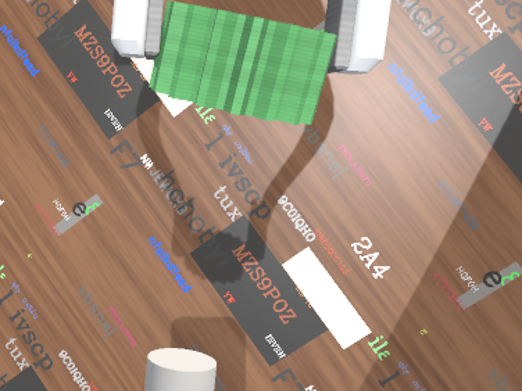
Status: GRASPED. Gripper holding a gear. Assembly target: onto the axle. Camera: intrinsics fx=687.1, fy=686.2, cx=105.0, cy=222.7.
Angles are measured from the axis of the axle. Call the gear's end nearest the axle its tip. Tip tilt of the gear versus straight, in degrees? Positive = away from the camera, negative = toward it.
+8°
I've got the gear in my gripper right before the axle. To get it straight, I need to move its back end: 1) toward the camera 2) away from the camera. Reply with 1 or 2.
2
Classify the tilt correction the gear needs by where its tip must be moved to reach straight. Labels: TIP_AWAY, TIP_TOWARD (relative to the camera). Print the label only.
TIP_TOWARD
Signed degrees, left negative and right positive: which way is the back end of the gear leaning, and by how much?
+8°
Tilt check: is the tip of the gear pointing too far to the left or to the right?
left
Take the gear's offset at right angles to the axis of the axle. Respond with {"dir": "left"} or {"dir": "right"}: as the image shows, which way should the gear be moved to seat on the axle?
{"dir": "left"}
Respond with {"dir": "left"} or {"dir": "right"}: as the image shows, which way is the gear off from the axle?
{"dir": "right"}
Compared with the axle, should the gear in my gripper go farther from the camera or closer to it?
It should go closer to the camera.
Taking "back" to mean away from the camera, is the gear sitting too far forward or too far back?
too far back
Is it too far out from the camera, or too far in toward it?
Too far out from the camera, 2.9 mm.
